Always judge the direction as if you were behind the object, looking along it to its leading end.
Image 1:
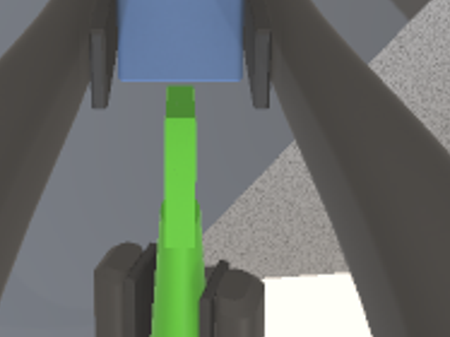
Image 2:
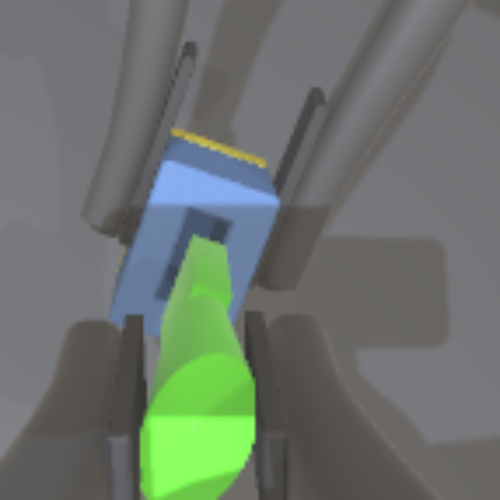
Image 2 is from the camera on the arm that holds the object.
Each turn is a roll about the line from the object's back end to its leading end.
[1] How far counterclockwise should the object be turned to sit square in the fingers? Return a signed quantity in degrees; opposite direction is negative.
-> 21.0
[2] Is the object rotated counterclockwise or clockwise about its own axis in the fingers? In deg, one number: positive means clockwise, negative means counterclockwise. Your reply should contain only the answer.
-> 21.0
